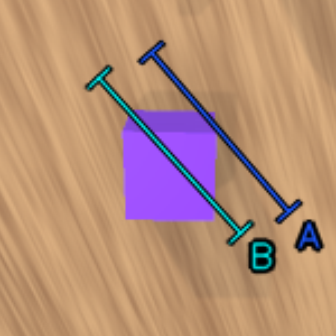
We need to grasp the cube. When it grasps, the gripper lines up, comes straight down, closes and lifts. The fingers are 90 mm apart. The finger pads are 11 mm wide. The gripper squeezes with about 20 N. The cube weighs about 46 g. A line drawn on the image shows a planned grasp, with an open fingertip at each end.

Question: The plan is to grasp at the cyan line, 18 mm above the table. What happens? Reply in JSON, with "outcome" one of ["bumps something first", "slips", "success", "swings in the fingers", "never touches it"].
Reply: {"outcome": "success"}
